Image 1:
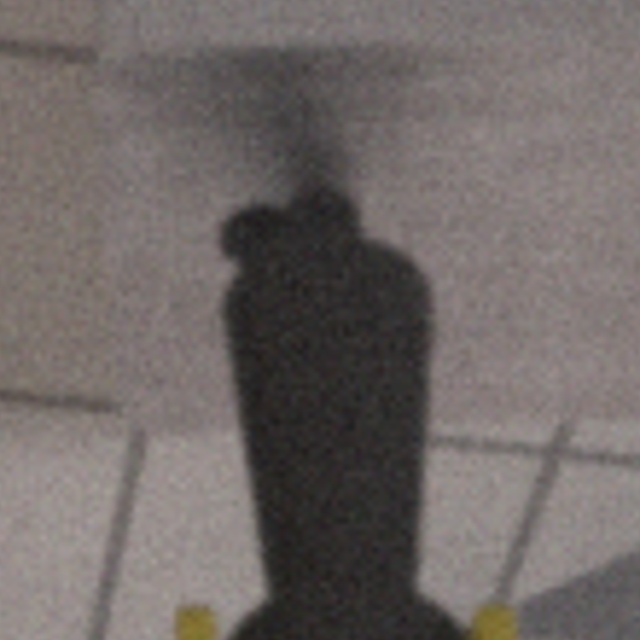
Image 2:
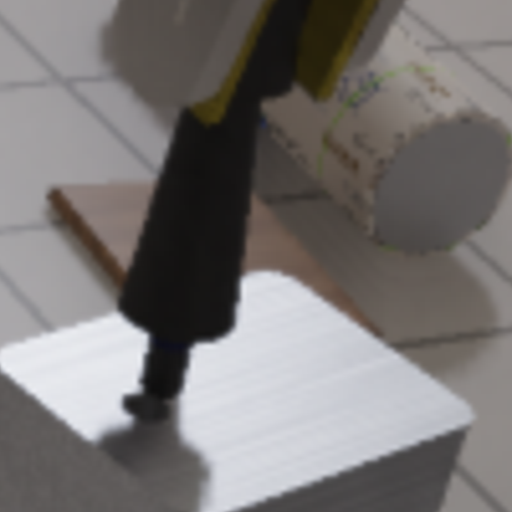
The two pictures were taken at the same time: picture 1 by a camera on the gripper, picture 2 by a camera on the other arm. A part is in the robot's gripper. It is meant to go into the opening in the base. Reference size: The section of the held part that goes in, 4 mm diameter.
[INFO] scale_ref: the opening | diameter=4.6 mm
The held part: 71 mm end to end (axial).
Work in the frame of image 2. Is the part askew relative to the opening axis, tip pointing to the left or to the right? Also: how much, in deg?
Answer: Right, 3°

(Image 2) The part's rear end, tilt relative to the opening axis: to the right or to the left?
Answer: Left

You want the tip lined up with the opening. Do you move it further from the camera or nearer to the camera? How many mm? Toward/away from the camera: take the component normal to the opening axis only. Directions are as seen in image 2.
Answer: Nearer, 3.5 mm

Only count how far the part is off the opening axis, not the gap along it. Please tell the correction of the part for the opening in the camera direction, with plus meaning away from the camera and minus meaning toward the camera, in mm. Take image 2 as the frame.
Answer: -3.5 mm

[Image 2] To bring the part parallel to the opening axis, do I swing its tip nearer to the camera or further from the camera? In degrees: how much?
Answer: 0°
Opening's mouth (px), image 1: [260, 237]
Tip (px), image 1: [322, 216]
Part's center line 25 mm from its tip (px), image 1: [341, 567]
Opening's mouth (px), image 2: [145, 407]
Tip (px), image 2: [161, 387]
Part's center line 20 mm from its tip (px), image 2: [205, 186]
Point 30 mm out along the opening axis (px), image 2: [230, 102]
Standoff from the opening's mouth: 0.2 mm
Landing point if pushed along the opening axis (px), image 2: [160, 389]
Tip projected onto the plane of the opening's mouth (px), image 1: [322, 213]
